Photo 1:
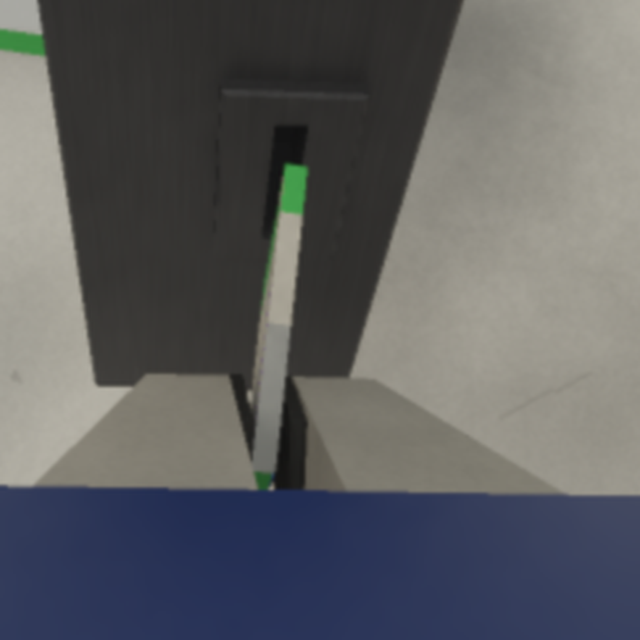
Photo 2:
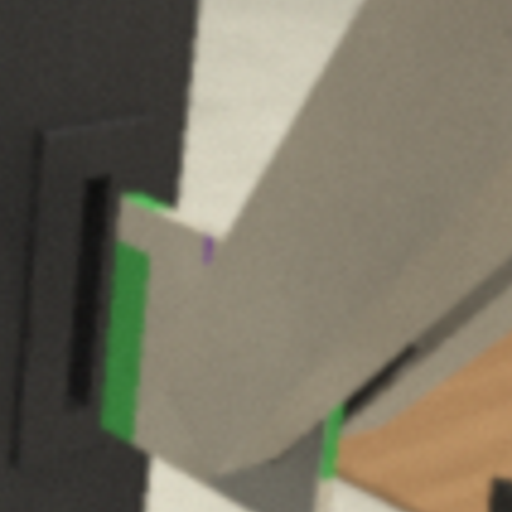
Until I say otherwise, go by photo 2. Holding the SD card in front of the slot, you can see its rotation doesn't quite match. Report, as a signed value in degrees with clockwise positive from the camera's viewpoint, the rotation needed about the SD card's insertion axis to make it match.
-2 degrees
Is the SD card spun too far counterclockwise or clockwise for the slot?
Clockwise
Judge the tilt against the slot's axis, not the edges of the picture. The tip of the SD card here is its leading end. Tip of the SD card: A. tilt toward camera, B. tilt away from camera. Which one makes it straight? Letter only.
A
